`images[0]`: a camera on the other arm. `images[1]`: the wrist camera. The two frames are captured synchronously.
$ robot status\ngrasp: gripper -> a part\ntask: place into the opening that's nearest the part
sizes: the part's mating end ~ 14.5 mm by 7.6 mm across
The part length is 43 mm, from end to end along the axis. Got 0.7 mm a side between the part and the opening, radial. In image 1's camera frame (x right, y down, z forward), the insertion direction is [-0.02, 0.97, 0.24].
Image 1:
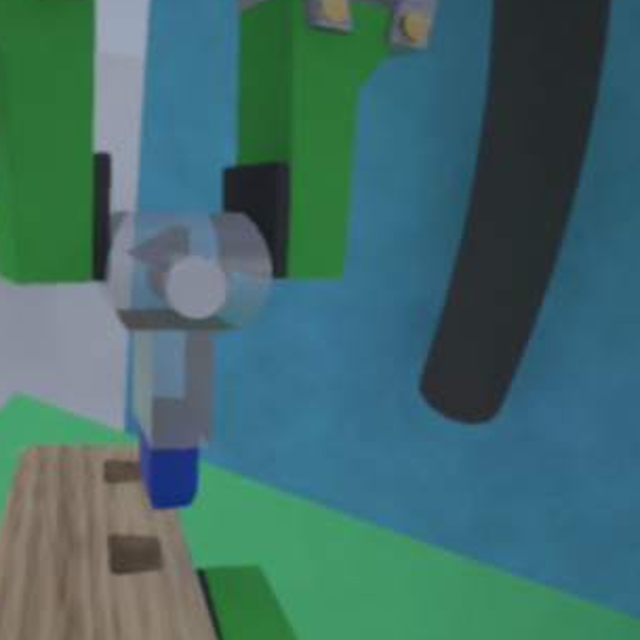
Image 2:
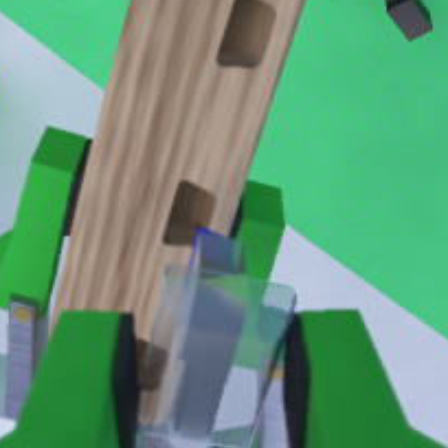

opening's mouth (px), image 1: (135, 552)
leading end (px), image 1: (167, 495)
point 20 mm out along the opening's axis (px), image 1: (136, 434)
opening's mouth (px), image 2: (190, 217)
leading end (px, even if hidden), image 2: (209, 255)
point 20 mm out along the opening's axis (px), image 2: (189, 263)
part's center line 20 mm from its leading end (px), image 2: (209, 310)
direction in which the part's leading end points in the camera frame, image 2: [-0.08, -0.36, 0.93]
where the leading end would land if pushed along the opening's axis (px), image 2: (208, 231)
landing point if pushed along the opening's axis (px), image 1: (166, 558)
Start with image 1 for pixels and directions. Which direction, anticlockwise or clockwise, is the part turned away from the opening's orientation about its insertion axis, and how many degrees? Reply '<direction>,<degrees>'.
anticlockwise,3
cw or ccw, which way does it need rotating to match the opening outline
cw
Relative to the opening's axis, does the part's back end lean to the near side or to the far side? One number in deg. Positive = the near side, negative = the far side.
1
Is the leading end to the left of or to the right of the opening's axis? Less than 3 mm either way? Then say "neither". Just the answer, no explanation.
right
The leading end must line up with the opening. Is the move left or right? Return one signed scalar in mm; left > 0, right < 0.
4.9
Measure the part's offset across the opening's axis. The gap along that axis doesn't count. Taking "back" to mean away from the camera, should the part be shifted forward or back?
back
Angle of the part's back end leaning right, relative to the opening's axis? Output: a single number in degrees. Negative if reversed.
0
